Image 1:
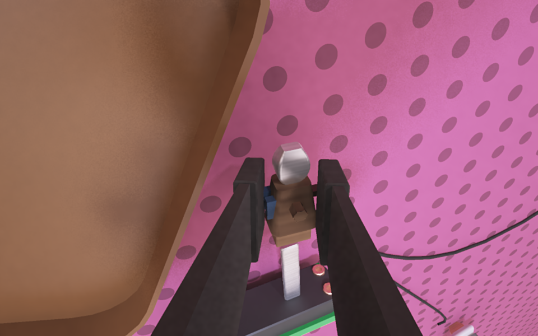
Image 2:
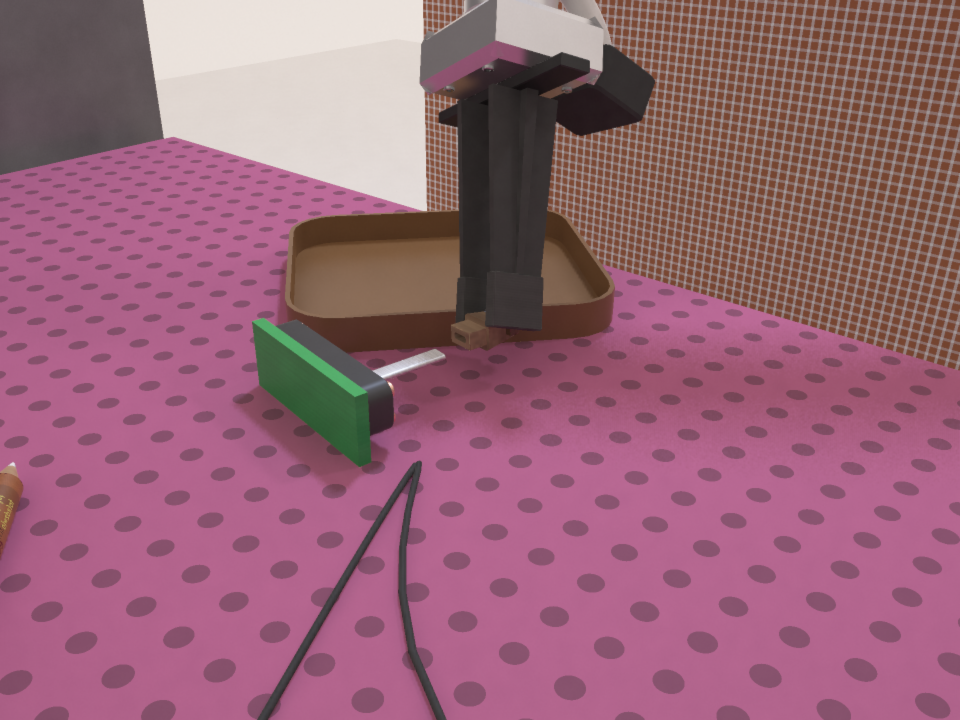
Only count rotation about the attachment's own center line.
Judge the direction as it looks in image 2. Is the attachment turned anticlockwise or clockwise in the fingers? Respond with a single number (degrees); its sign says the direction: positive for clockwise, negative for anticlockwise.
20

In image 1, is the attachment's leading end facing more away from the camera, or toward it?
away

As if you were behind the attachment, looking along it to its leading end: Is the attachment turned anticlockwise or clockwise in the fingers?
anticlockwise
